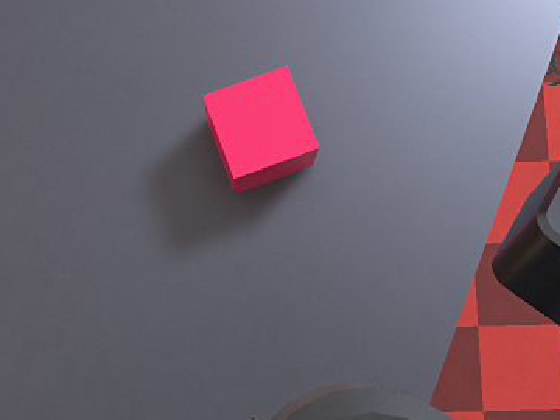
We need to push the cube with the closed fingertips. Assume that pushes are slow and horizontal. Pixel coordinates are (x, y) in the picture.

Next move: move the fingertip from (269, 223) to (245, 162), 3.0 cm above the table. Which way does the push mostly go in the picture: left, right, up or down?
up

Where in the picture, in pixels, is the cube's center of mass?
(259, 132)

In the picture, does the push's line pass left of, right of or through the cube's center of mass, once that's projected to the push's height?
Left of it

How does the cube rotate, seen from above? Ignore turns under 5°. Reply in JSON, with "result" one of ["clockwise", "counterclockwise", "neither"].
{"result": "clockwise"}
